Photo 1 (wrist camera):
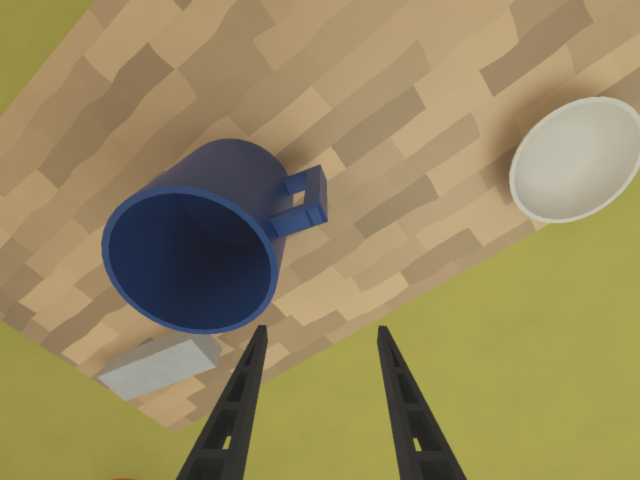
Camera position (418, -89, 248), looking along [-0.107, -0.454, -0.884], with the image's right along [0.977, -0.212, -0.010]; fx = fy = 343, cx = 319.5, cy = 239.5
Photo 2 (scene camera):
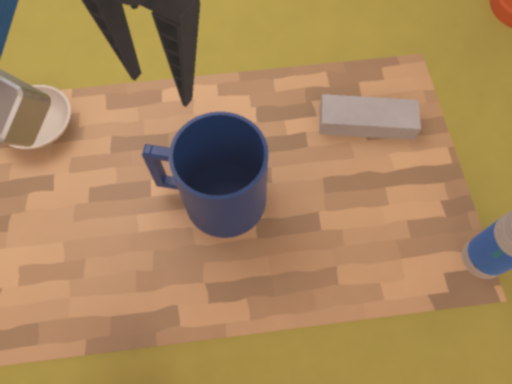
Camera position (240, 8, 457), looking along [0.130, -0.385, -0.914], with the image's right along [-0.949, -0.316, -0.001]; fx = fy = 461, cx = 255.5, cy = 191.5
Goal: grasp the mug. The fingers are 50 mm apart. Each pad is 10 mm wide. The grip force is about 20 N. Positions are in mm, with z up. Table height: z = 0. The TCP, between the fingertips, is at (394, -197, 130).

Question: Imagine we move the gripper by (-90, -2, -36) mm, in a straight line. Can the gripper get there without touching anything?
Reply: No

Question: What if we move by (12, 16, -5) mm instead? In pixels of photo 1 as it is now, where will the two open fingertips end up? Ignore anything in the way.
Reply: (284, 294) and (398, 294)

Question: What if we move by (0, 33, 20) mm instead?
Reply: (233, 305) and (373, 306)
